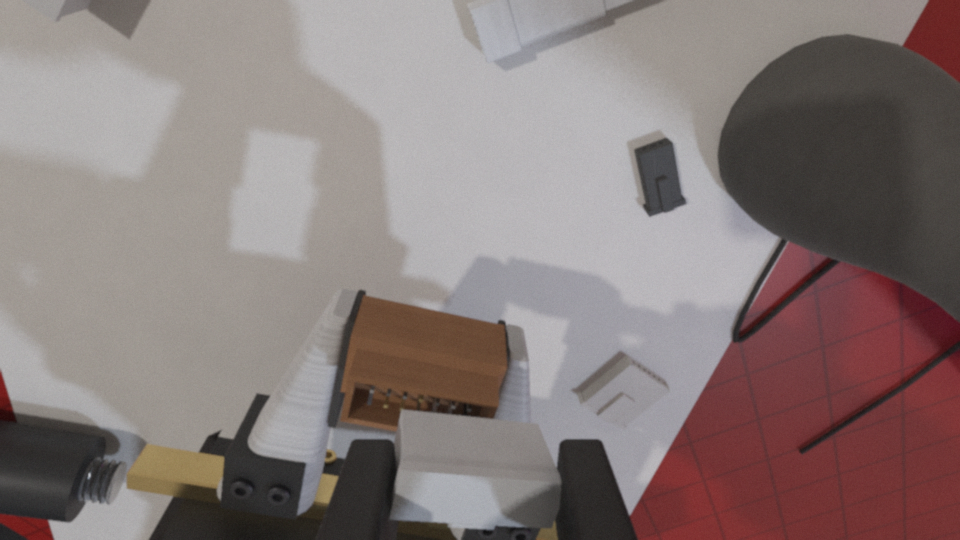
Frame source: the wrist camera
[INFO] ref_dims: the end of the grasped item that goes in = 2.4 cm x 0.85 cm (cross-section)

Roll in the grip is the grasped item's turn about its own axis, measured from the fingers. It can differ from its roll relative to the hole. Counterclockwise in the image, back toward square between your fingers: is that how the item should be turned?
Yes

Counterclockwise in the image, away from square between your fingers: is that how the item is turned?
No

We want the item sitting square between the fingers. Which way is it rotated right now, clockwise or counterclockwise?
Right now it's rotated clockwise, by 14°.

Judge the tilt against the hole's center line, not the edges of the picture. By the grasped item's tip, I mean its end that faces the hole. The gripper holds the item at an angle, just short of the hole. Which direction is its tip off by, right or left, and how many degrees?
Left, 9 degrees

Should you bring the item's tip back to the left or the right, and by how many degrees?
The right, 9°

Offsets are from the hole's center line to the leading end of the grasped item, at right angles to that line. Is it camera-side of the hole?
Yes.

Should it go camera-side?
No.

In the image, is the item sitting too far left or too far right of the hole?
Right

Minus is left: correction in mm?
-8.6 mm

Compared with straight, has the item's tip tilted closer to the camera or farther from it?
Farther from the camera.
